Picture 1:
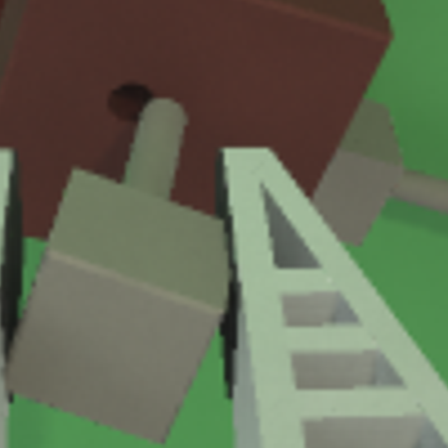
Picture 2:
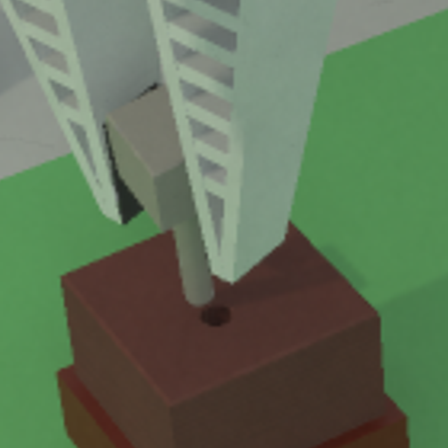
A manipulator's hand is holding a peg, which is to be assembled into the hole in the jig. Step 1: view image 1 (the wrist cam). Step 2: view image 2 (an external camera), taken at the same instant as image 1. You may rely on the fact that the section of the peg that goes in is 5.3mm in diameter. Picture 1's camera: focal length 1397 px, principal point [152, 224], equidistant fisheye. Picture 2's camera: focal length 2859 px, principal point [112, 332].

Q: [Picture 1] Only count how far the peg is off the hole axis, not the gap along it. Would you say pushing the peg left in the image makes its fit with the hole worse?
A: No
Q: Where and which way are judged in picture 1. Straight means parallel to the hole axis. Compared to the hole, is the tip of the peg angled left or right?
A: Right.
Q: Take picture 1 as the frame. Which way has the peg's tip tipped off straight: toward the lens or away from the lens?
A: Away from the lens, by 10°.
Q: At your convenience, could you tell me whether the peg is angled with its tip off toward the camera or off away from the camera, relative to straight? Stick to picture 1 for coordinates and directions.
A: Away
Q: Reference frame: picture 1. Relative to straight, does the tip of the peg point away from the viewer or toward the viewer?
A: away
